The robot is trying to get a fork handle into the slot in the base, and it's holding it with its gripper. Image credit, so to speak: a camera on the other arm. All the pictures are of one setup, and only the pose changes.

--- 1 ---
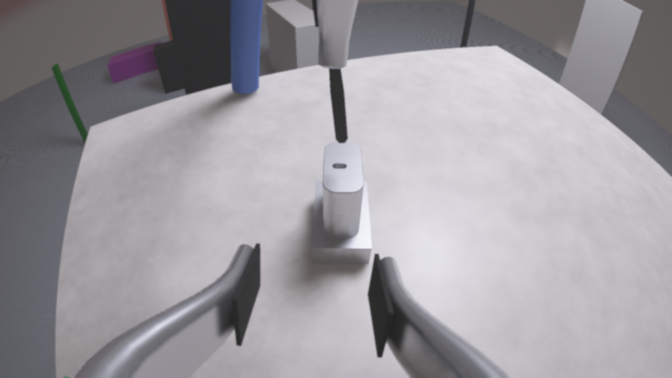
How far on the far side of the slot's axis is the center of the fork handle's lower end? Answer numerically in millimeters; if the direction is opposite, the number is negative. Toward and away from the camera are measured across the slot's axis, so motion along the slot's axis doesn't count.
0.0
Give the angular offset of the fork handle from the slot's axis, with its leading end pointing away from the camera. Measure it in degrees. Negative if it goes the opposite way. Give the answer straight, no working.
9
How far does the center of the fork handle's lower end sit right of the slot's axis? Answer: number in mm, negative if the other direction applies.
1.5
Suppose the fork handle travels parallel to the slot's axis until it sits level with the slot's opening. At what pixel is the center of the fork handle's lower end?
[341, 166]
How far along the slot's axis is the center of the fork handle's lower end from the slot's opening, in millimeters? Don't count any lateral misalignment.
26.7 mm

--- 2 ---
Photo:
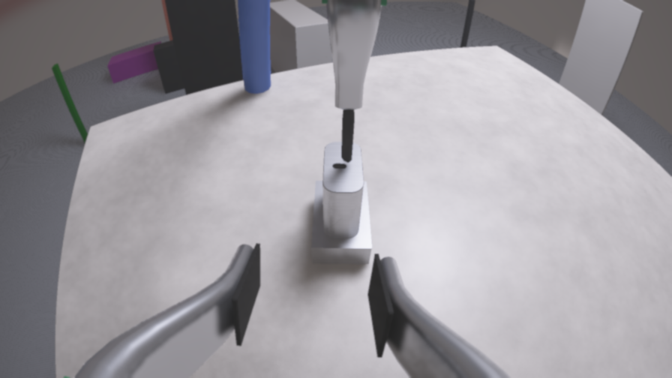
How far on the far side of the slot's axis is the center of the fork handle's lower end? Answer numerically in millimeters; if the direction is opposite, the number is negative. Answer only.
4.6
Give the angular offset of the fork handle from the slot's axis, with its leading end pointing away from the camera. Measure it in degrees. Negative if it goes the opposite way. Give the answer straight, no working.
14
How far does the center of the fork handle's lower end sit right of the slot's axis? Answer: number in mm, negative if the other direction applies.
5.9
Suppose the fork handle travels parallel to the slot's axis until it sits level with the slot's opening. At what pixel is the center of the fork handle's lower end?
[346, 162]
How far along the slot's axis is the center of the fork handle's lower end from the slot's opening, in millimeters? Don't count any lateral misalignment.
2.5 mm

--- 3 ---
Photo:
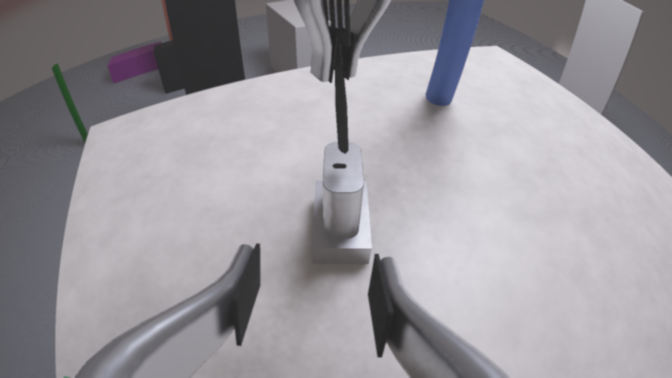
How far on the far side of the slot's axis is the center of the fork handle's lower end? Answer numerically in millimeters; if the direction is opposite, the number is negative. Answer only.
0.3
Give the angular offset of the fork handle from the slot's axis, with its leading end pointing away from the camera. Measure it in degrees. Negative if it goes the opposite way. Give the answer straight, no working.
10
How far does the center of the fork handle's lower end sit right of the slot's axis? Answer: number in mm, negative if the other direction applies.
3.0
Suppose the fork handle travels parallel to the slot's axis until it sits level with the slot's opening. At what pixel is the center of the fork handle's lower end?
[343, 165]
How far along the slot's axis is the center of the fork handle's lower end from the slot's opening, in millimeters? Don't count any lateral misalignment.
15.9 mm

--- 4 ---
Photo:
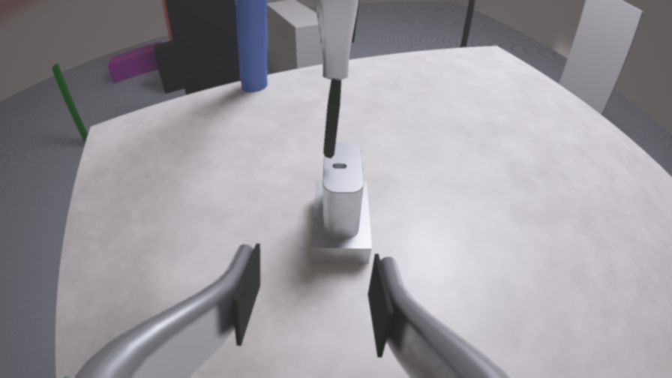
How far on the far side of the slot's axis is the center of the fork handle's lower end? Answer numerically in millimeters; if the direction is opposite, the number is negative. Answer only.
0.1
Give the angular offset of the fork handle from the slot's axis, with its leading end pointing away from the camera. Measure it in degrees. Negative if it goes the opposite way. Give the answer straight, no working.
1
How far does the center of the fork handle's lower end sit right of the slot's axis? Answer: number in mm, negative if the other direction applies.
-9.8
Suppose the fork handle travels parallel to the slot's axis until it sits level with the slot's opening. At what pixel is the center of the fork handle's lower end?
[328, 165]
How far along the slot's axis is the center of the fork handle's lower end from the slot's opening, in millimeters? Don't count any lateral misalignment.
10.1 mm

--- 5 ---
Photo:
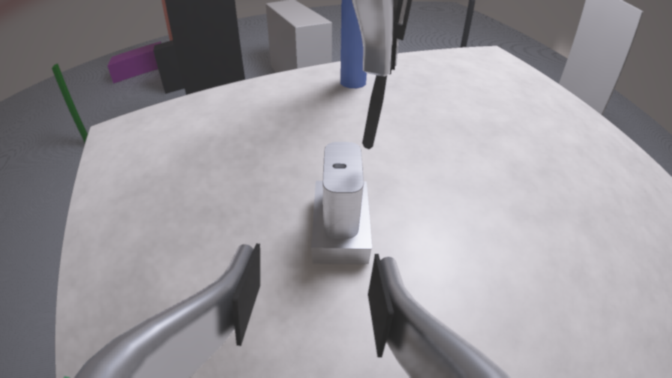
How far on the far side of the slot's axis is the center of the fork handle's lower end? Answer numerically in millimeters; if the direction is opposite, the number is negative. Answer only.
2.0
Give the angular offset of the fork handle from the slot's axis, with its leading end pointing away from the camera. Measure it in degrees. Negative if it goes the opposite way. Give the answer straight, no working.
8
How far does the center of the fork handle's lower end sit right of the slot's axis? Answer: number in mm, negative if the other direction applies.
22.5
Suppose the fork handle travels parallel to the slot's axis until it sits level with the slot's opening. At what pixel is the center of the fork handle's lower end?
[365, 166]
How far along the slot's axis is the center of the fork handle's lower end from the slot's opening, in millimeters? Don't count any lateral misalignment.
20.9 mm

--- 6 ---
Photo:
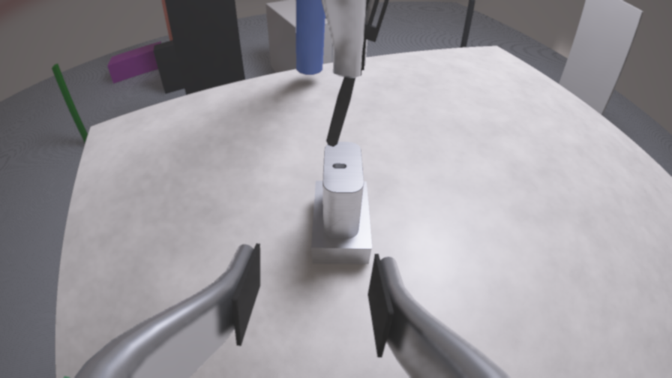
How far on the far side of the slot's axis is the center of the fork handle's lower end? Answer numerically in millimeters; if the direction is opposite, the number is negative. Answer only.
0.7
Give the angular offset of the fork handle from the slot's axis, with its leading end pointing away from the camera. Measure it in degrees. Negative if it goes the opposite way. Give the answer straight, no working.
12
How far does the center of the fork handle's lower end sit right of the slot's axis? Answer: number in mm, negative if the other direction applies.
-7.6
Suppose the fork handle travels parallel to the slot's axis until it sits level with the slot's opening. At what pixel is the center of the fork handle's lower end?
[330, 165]
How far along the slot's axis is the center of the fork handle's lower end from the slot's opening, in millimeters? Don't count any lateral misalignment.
22.7 mm

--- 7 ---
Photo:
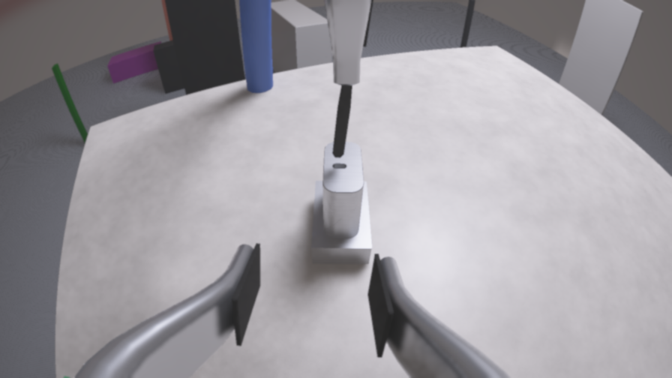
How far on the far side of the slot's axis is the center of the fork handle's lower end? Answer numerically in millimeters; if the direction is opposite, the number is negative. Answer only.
0.7
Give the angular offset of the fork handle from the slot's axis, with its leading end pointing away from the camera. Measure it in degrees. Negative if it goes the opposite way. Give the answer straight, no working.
5
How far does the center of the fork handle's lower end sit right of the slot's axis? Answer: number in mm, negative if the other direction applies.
-1.8
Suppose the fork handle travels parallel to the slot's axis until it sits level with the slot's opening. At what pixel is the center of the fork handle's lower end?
[337, 165]
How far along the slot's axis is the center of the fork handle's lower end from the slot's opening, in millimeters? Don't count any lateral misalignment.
10.0 mm

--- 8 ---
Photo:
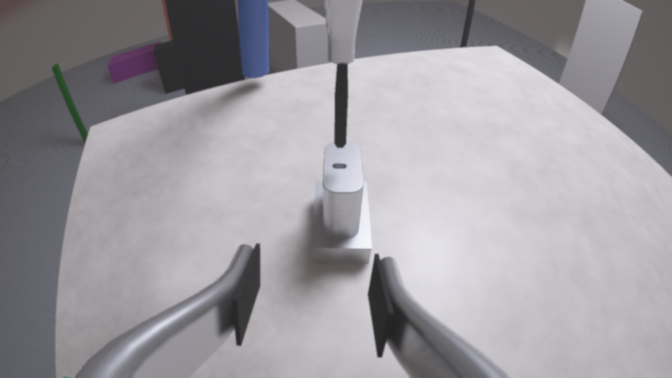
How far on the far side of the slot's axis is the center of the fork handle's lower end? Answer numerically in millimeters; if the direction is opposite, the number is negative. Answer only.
0.0
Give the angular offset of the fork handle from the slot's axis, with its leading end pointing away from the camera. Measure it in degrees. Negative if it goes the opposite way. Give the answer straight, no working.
0
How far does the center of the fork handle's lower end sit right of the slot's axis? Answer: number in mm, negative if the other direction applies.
0.0
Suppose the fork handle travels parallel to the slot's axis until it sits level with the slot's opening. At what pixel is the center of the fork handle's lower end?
[339, 166]
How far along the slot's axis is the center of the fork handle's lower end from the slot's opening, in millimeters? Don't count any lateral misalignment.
21.3 mm
